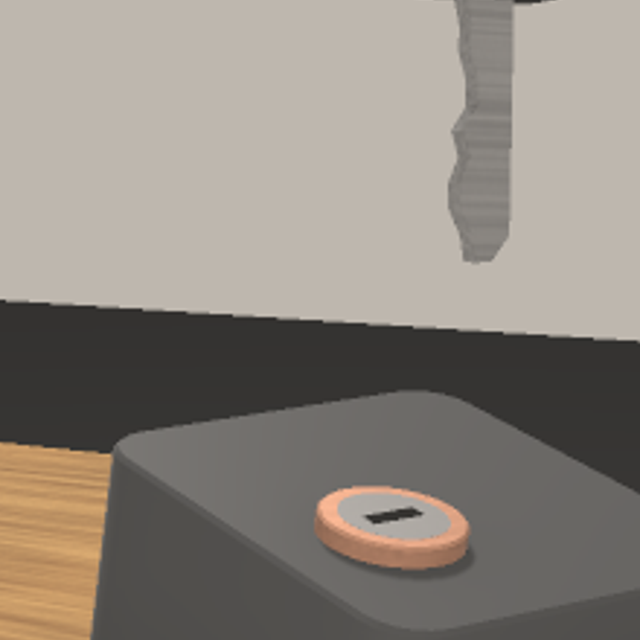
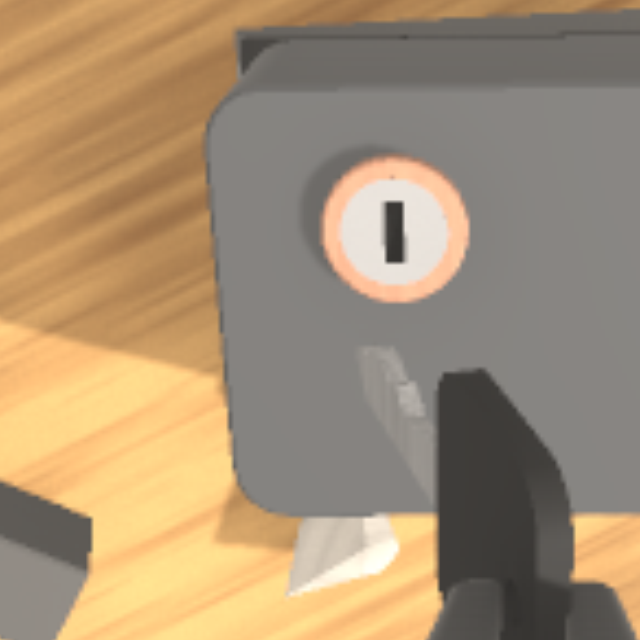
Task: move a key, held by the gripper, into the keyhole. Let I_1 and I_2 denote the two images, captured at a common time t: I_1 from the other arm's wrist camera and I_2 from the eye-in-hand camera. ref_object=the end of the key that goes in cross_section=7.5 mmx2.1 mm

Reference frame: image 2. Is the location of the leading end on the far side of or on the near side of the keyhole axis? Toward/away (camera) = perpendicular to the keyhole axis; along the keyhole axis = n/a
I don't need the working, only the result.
far side
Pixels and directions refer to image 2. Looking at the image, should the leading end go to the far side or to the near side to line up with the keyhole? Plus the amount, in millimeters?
5 mm to the near side
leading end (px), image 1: (477, 262)
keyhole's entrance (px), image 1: (393, 515)
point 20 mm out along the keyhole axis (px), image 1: (421, 358)
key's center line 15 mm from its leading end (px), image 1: (479, 128)
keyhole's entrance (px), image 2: (394, 232)
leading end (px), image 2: (367, 355)
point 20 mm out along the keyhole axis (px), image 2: (380, 279)
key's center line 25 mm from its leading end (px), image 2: (436, 459)
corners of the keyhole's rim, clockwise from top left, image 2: (382, 201), (403, 201), (405, 263), (385, 263)
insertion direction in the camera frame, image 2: [0.02, -0.43, 0.90]
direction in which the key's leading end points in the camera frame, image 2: [-0.33, -0.49, 0.80]
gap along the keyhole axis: 31 mm
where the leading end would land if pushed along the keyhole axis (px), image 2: (390, 273)
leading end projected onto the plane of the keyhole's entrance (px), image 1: (430, 512)
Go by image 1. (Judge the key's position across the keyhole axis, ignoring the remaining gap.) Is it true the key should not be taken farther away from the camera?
Yes
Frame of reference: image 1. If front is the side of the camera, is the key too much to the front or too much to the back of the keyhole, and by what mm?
Too much to the back, 3 mm.
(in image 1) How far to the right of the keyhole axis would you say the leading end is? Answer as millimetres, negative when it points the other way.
4
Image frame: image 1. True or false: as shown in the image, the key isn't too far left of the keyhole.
True
